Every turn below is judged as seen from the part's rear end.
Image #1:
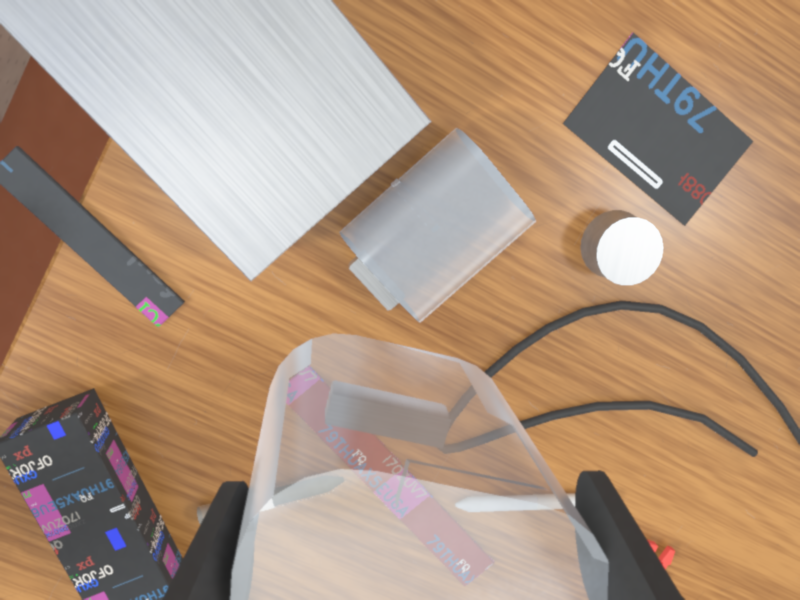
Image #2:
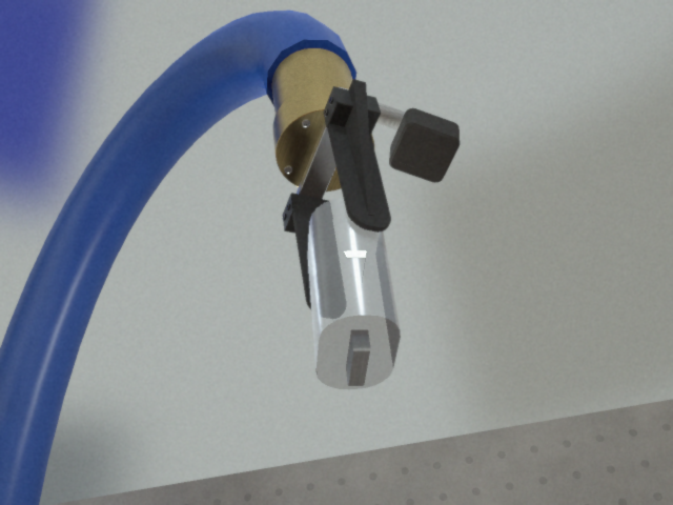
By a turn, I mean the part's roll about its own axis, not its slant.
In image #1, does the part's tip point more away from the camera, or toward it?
away

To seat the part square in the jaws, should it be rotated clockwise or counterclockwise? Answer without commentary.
counterclockwise
